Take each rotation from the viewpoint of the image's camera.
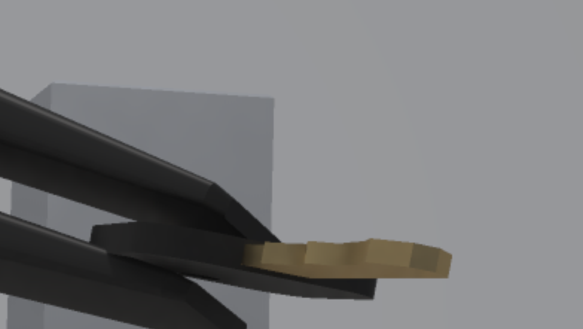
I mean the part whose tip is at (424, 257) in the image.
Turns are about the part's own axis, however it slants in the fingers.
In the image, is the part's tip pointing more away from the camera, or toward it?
Toward
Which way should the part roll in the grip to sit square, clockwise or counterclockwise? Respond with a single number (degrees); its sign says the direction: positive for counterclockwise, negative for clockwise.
-15.8
